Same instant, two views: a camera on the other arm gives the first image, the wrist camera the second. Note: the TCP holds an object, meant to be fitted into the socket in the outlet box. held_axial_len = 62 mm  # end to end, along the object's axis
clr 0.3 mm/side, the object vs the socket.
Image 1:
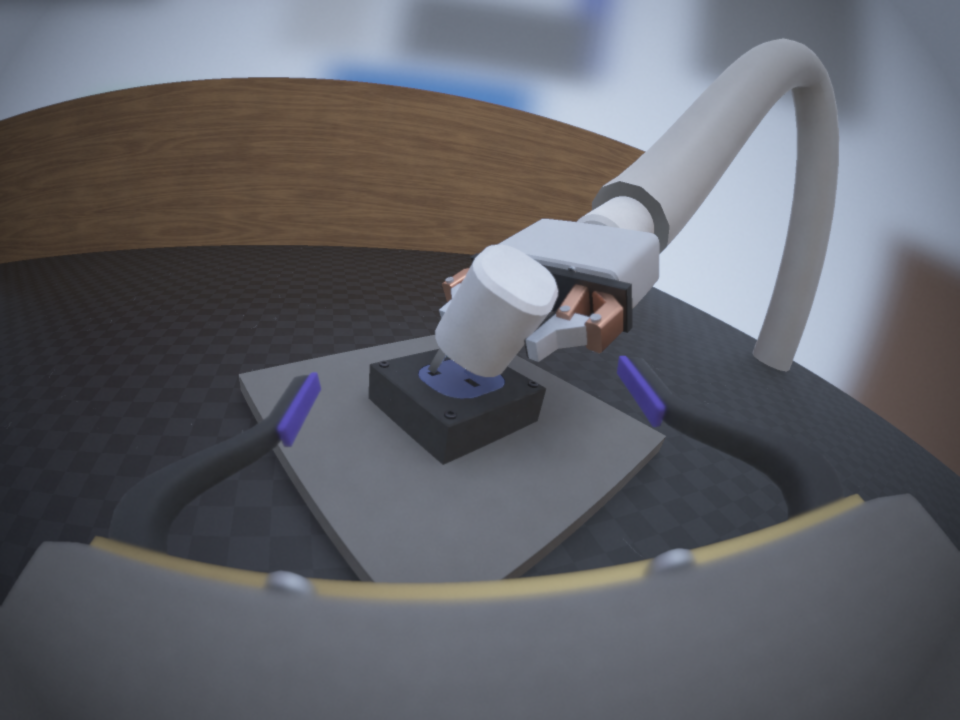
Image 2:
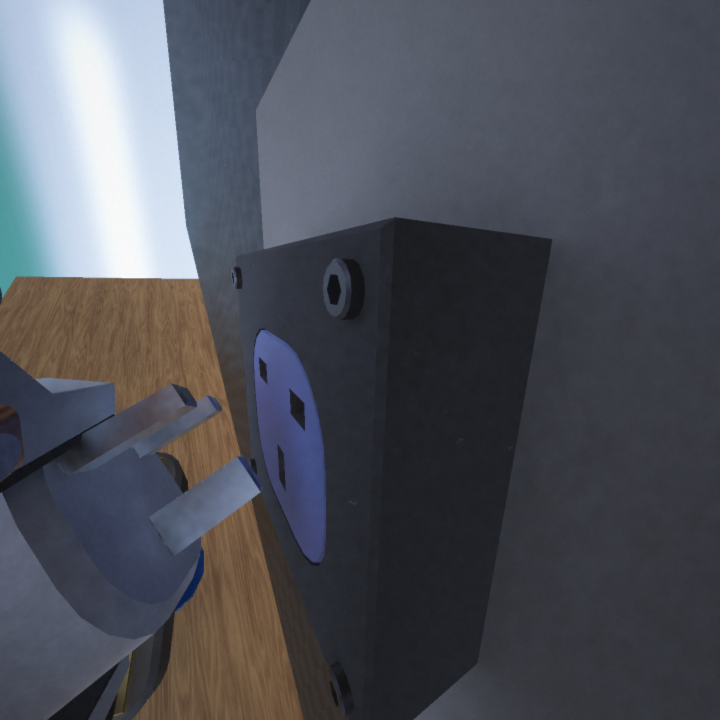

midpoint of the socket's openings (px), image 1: (462, 376)
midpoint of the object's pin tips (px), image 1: (458, 366)
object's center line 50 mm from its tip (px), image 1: (506, 294)
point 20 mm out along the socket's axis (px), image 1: (467, 341)
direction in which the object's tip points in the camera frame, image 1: [-0.43, 0.62, 0.66]
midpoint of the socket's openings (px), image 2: (279, 433)
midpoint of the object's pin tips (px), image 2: (231, 439)
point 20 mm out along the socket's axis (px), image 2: (155, 461)
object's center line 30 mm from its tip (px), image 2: (66, 548)
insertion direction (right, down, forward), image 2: [0.87, -0.11, 0.49]
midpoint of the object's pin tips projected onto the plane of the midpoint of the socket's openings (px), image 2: (272, 429)
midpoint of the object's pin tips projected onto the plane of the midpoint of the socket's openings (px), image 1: (456, 380)

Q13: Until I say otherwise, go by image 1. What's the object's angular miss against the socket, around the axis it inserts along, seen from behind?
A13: 30 degrees counterclockwise

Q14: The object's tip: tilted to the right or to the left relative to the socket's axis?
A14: left

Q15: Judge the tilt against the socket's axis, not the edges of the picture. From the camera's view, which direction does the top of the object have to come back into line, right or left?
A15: Left

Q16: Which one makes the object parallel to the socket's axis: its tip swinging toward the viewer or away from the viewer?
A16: toward

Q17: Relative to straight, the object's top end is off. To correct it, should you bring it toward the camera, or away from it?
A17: away

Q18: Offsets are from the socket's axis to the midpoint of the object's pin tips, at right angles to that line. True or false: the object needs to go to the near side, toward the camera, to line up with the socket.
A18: False

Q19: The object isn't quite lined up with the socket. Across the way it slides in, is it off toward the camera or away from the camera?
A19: toward

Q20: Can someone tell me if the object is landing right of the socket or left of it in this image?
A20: It's landing left of it.

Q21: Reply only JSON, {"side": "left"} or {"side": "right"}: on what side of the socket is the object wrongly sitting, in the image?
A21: {"side": "left"}

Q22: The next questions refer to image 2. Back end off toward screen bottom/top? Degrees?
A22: Toward screen bottom, 23°

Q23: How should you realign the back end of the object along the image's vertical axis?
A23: Tilt it up
